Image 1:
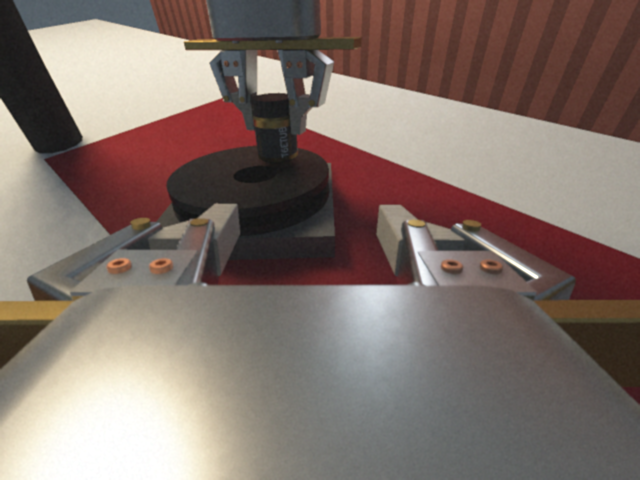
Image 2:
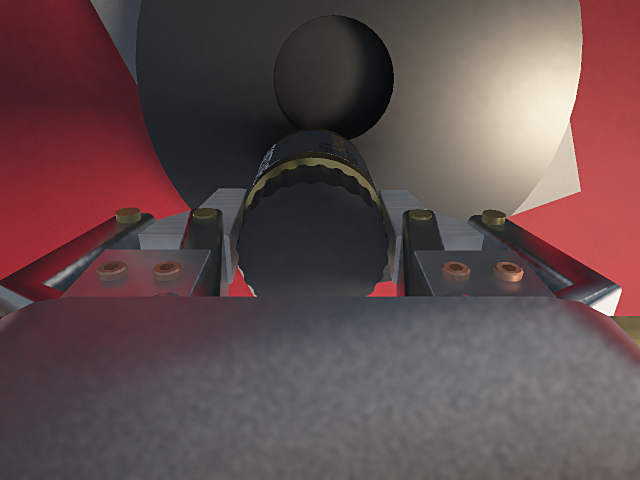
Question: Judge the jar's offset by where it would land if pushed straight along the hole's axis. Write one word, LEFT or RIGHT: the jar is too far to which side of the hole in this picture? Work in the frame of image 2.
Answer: LEFT
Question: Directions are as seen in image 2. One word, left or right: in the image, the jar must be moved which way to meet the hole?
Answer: right
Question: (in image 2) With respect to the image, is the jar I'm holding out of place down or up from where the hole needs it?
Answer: down
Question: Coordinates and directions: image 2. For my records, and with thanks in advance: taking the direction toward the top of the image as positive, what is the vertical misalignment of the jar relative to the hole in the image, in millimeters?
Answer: -28.0 mm
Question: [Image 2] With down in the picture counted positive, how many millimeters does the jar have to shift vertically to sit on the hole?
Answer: -28.0 mm
